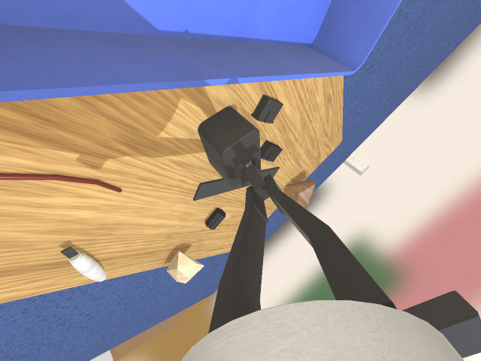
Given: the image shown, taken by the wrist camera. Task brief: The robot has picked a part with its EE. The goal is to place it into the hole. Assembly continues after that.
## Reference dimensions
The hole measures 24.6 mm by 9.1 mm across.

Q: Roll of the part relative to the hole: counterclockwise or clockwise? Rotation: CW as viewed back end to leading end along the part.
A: Counterclockwise

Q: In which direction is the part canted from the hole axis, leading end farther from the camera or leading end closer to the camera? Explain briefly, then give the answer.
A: Leading end at (253, 172)
10 mm back along its center line: (259, 182)
If it were straight, that would be at (262, 180)
The difference has a component of 0.4 px closer to the camera
At about 0.48 px/mm, that's 0.4 / 0.48 = 0.8 mm
Its back end leans asin(0.8 / 10) = 5° that way, so its leading end points farther from the camera
So: Farther

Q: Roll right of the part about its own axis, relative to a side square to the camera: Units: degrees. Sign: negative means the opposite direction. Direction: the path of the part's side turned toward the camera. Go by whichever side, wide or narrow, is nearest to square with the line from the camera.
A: -8

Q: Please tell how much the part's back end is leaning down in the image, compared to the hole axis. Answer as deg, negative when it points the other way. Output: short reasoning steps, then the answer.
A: Leading end at (253, 172)
10 mm back along its center line: (259, 182)
If it were straight, that would be at (262, 180)
The difference has a component of 2.9 px down in the image
At about 1.32 px/mm, that's 2.9 / 1.32 = 2.2 mm
Its back end leans asin(2.2 / 10) = 13° that way, so its leading end points up in the image
So: 13

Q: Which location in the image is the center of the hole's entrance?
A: (251, 170)

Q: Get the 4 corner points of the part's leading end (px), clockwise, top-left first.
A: (242, 170), (252, 163), (263, 174), (254, 179)

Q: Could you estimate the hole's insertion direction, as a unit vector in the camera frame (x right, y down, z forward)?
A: [-0.62, -0.66, 0.43]

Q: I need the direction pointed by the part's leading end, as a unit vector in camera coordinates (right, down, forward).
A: [-0.42, -0.78, 0.47]

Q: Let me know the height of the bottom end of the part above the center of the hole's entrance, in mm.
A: 2.7 mm

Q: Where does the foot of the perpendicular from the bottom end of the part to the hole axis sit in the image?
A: (253, 172)
